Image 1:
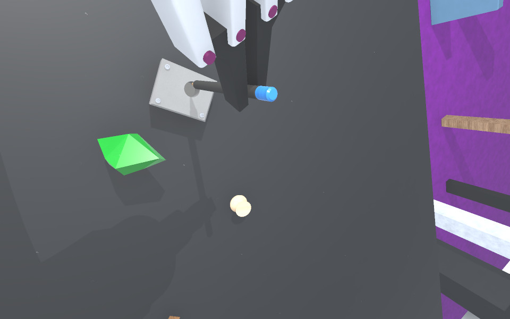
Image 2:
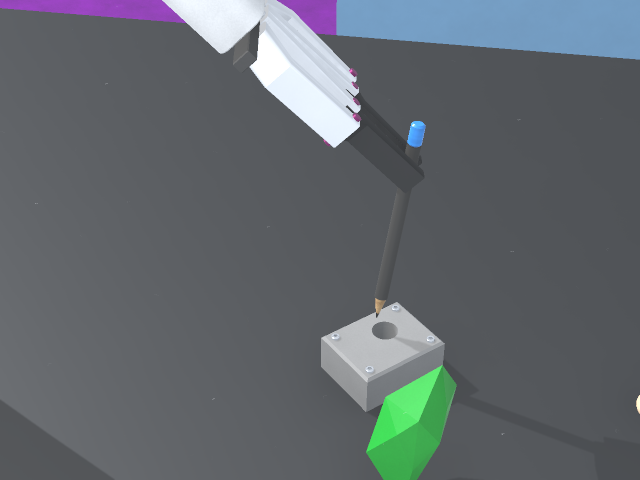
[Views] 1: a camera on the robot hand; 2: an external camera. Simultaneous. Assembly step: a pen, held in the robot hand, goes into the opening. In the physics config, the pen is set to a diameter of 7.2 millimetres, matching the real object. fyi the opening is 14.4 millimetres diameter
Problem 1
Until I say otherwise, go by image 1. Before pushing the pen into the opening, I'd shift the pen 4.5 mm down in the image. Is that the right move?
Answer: No. Swing the pen's back end 8.3° left and 4.1° up in the image, pivoting on its leading end. Then make that move, and push it straight in.
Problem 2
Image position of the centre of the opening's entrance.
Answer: (192, 89)
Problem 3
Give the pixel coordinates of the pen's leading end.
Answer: (191, 84)
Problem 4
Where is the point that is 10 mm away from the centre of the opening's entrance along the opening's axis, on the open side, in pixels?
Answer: (194, 89)
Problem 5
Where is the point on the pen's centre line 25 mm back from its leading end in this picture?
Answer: (201, 85)
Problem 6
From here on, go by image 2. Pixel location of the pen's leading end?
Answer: (376, 317)
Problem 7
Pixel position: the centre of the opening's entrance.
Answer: (384, 330)
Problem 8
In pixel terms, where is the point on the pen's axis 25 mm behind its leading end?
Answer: (384, 279)
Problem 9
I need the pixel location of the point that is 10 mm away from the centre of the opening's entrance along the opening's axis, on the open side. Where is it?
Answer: (385, 316)
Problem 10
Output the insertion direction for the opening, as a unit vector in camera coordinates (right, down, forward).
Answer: [0.00, 0.79, 0.62]
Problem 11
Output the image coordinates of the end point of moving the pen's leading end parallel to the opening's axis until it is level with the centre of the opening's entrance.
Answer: (376, 329)
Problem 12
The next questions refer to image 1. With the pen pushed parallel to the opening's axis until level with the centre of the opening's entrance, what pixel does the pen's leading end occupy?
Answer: (189, 84)
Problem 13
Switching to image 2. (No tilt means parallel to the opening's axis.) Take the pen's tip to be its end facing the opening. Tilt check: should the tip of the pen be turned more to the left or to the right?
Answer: right
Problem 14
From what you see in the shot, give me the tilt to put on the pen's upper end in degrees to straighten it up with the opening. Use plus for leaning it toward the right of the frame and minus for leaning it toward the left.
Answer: -7.8°
